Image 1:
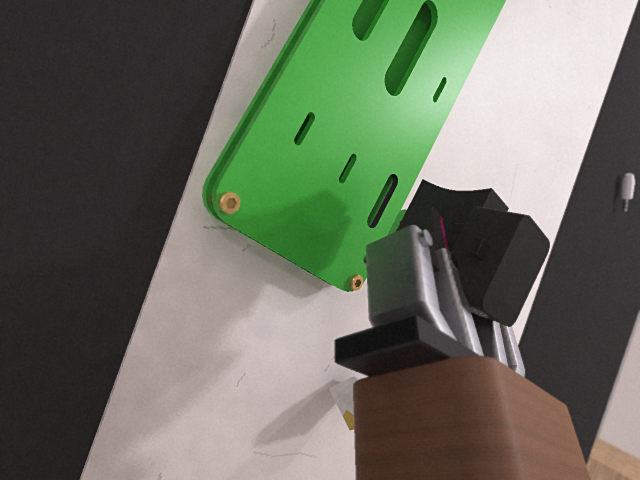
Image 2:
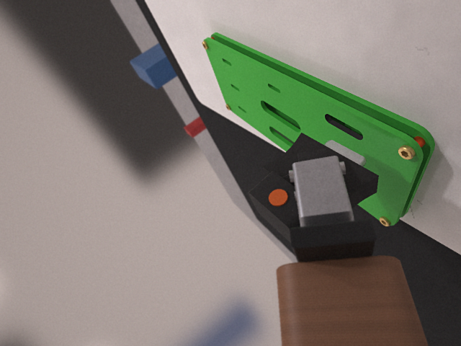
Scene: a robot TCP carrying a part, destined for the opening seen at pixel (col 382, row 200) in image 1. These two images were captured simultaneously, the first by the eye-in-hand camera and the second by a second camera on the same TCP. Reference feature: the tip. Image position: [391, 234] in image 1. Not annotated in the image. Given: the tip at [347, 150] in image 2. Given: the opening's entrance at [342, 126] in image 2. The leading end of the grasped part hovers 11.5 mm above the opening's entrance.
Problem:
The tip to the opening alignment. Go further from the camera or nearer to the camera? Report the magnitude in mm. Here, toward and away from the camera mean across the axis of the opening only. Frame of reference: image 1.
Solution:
further, 4 mm
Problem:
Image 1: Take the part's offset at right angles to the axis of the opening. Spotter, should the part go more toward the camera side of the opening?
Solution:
No
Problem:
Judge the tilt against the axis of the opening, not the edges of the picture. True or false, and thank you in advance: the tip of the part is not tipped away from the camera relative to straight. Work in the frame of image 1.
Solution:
False
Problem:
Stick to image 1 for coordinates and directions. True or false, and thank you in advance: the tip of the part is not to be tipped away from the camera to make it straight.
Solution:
True
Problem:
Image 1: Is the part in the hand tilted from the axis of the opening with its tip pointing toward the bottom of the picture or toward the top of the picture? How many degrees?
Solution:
up, 1°
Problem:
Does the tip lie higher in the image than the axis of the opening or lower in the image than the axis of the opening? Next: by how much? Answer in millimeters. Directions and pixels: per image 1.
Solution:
lower, 12 mm
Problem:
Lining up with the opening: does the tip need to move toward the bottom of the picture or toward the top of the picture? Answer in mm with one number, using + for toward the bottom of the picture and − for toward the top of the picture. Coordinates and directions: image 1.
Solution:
-12
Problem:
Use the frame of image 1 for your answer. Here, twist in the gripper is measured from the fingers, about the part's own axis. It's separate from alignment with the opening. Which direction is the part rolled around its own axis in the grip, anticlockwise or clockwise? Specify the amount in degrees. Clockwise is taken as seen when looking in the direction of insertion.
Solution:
anticlockwise, 2°
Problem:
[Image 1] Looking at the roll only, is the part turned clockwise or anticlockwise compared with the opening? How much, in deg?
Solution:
anticlockwise, 2°
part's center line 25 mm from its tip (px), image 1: [444, 250]
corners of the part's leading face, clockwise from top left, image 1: [400, 208], [406, 213], [382, 260], [376, 256]
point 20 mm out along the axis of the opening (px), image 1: [422, 208]
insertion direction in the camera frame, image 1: [-0.61, -0.21, 0.76]
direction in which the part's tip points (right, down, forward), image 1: [-0.57, -0.23, 0.79]
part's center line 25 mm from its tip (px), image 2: [311, 183]
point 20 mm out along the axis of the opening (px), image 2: [315, 148]
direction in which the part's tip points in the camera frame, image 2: [0.75, -0.64, 0.17]
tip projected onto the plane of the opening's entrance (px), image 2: [363, 136]
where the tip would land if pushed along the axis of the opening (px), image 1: [370, 229]
